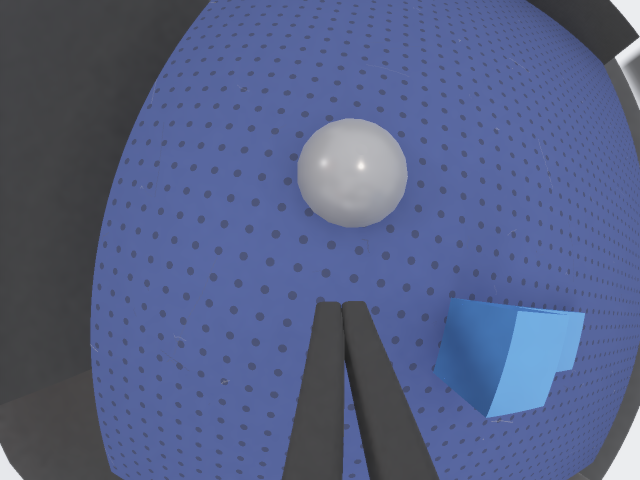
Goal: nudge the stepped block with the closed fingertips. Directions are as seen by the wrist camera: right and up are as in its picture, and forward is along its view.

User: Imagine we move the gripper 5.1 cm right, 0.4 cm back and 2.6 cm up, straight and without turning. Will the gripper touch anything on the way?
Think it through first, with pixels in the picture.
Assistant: Path of the gripper's tip: (340, 315) to (460, 252)
Height above the table: 3.9 cm to 4.6 cm
Nothing is in the way.
Answer: No

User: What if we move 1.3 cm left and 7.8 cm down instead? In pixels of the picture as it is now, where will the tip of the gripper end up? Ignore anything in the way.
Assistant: (311, 450)
